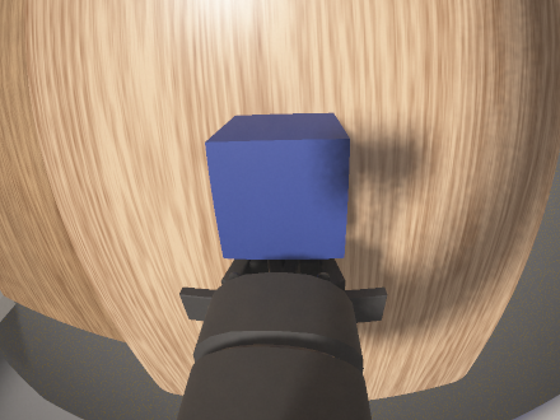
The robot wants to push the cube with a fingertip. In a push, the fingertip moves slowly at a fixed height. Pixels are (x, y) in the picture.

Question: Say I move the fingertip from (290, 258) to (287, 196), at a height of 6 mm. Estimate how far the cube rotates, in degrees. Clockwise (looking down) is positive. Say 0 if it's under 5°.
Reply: 0
